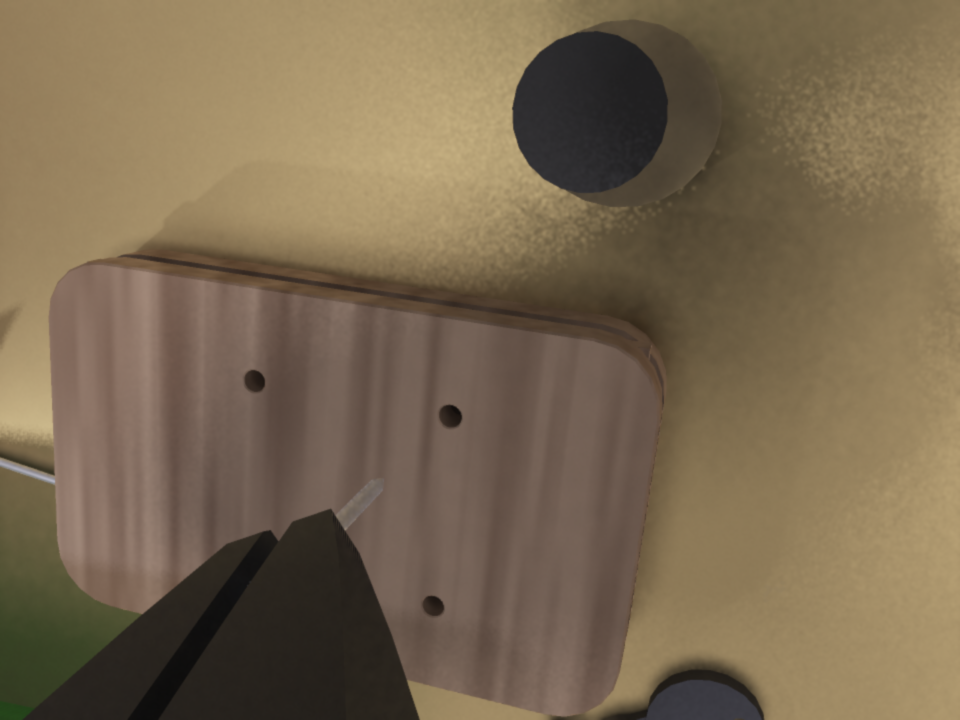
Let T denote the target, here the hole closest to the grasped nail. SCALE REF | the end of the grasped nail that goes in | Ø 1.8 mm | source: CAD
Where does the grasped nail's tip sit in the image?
(382, 479)
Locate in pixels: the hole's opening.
(449, 416)
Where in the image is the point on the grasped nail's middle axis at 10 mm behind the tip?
(355, 507)
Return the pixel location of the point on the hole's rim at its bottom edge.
(450, 428)
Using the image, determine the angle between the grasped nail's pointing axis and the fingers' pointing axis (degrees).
19.6
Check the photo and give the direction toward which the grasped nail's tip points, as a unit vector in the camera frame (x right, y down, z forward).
[0.19, -0.17, 0.97]
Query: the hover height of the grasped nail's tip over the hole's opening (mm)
44.8
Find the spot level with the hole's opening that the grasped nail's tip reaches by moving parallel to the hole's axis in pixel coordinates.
(478, 379)
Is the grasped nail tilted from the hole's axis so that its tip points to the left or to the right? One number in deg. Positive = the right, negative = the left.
-3.6
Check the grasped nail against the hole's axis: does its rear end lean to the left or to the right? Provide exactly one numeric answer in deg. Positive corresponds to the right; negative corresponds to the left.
+3.6
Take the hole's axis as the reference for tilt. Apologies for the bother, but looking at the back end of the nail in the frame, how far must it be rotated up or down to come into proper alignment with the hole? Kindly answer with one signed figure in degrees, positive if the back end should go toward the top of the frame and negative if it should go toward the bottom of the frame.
-4.4°
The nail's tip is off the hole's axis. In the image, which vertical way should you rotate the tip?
Up
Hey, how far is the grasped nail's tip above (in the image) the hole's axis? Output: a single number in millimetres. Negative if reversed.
+6.9
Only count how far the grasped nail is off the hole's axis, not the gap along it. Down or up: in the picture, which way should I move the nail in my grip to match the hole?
down
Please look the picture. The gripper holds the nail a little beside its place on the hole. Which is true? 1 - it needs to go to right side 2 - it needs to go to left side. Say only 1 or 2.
2
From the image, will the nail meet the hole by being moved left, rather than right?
Yes
